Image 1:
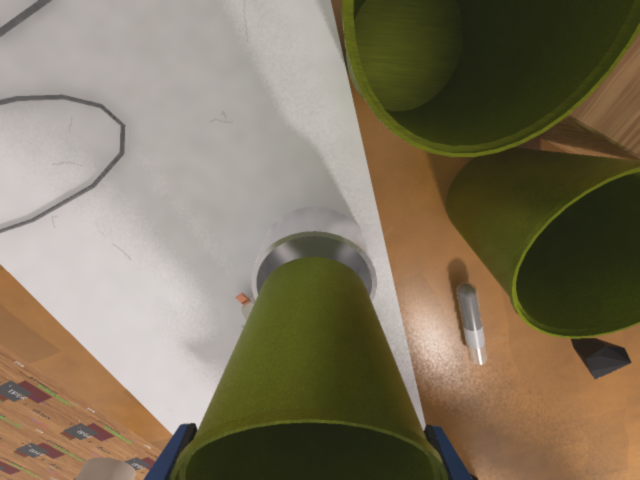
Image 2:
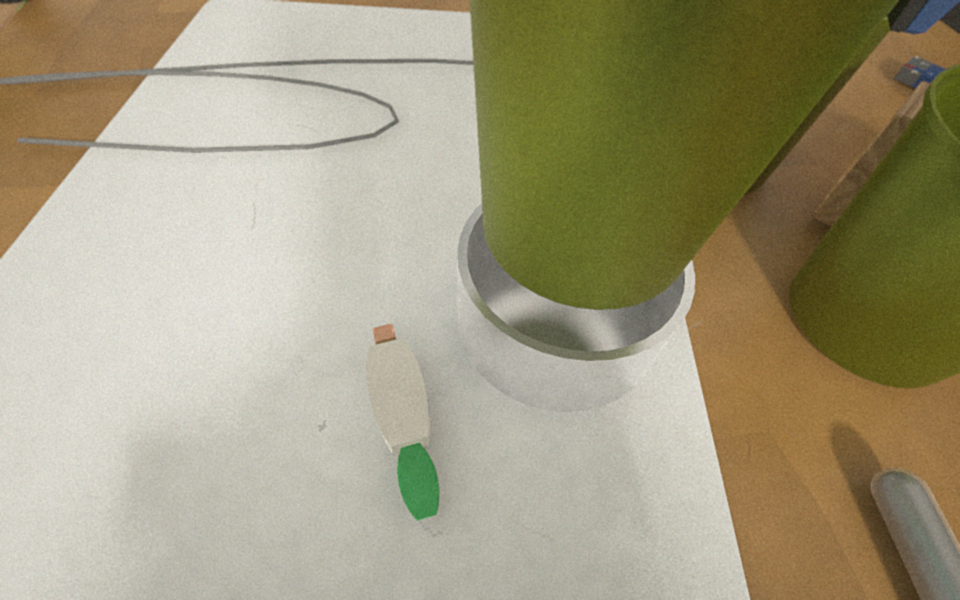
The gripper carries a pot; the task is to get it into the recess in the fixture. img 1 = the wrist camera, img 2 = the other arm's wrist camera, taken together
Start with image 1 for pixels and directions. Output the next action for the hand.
It's lined up and straight, so slide it straight in.
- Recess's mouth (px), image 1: [314, 287]
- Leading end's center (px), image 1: [313, 303]
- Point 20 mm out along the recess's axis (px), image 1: [313, 315]
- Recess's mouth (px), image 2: [575, 255]
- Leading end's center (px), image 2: [584, 225]
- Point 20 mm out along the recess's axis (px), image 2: [592, 200]
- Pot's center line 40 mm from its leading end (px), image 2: [631, 70]
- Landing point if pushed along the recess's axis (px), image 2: [575, 255]
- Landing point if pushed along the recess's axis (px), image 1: [314, 287]
